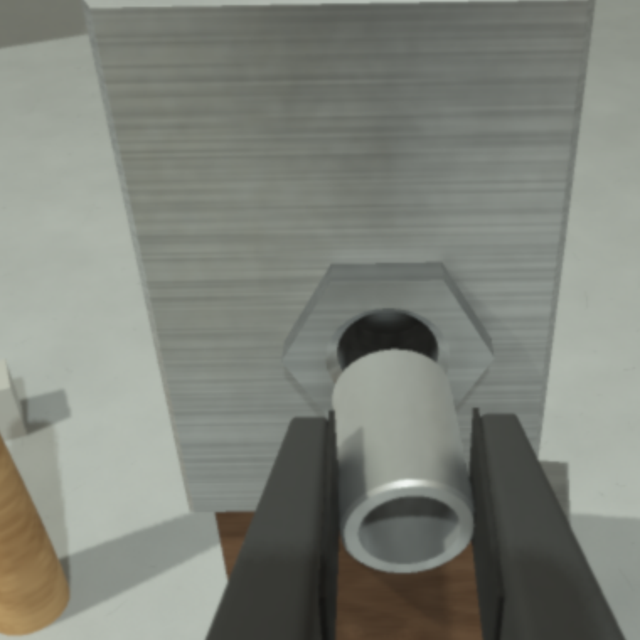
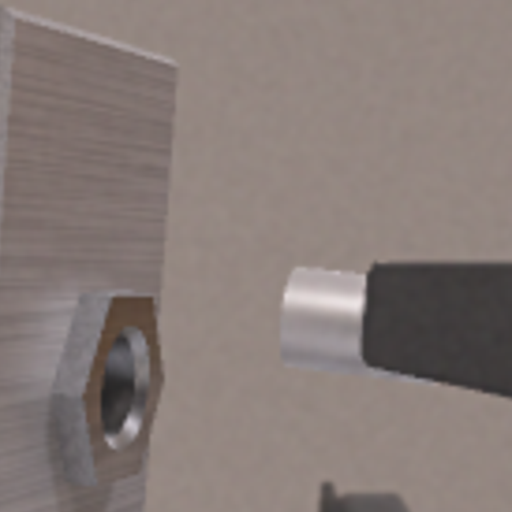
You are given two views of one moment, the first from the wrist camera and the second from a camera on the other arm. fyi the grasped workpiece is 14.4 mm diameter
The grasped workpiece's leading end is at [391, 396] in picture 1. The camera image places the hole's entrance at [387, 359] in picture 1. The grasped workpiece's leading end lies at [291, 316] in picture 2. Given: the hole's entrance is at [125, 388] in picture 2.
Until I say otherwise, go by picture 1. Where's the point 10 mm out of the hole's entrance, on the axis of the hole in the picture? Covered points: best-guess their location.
[388, 402]

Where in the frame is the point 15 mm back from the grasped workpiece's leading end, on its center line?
[403, 485]

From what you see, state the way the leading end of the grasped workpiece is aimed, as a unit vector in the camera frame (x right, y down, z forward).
[-0.08, -0.64, 0.76]

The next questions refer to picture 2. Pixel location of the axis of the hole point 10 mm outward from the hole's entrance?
[189, 395]

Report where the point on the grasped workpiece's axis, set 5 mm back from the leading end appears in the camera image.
[326, 320]

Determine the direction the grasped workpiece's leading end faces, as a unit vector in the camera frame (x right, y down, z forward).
[-0.93, -0.14, 0.34]

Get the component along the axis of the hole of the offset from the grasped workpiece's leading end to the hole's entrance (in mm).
24.5

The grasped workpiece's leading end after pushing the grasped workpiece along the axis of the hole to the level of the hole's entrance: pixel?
[133, 301]

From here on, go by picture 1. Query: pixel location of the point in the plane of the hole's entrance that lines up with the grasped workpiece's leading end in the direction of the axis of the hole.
[389, 287]

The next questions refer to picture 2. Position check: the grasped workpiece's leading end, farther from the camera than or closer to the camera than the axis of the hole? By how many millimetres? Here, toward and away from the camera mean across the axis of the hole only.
0.8 mm closer

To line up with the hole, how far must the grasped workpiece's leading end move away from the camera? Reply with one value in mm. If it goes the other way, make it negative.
0.8

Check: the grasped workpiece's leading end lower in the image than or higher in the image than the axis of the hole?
higher

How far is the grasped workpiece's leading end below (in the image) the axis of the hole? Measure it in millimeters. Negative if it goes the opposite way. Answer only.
-13.0
